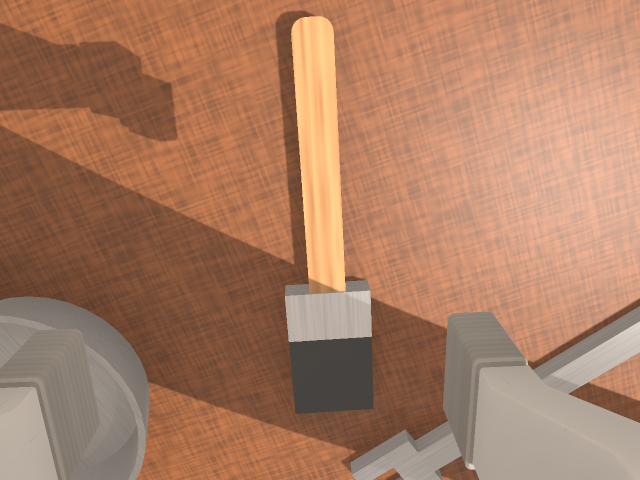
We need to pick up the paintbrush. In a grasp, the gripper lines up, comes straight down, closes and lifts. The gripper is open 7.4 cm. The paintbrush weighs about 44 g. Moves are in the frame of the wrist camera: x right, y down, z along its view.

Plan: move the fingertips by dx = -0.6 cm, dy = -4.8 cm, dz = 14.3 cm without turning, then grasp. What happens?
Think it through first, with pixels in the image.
Open fingertips: (208, 199) and (363, 193)
Their height above the table: 0.6 cm
Way in: clear.
The fingers overlap it by 0.6 cm from their tips.
Width at the pads: 2.2 cm
Once gripped, the pads press on it head-on.
Weight: about 44 g
Center of mass: (326, 272), 4.0 cm horizontally from the middle of where it's gripped
The pads can hold that.
Answer: It's held firmly, and lifts cleanly.
